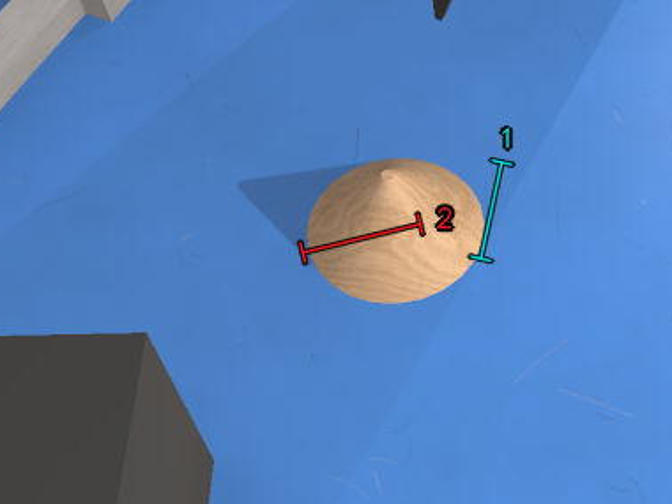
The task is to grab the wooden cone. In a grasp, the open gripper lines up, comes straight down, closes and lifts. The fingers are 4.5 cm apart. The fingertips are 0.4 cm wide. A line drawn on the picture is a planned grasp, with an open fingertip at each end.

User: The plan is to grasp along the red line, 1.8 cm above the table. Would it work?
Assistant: No.
